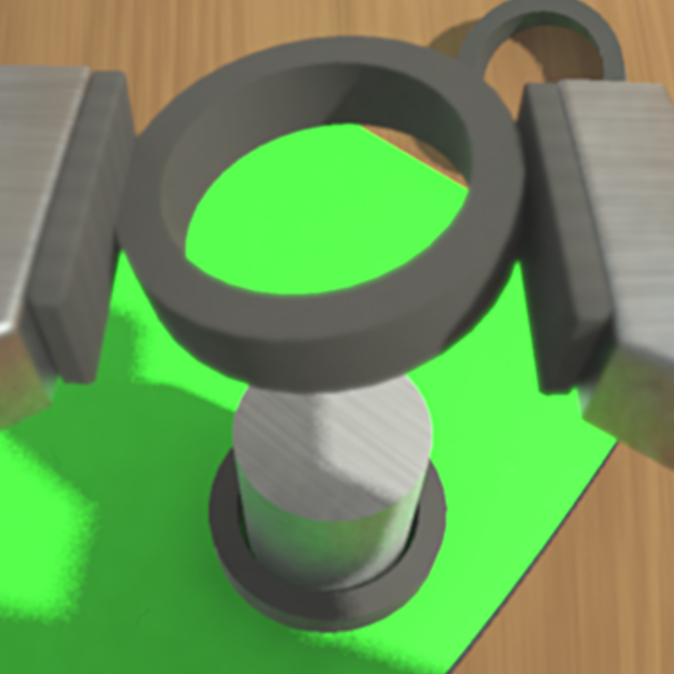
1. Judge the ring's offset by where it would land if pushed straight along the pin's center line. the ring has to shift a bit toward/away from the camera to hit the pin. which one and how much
toward, 1.8 mm

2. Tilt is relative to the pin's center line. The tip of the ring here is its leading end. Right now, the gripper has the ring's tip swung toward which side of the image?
Right

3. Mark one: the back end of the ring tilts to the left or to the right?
left

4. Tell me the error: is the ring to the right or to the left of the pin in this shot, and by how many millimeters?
To the left, 1.1 millimeters
